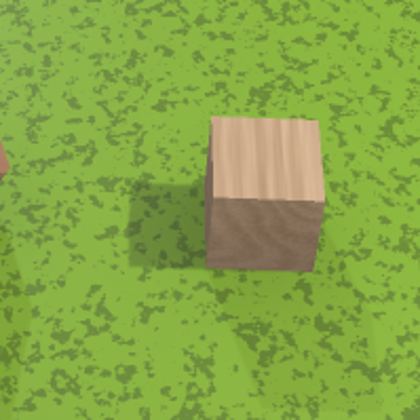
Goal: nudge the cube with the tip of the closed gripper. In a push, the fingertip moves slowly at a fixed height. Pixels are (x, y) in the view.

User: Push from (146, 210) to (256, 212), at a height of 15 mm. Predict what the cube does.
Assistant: It slides, and turns counterclockwise by about 35° (seen from above).
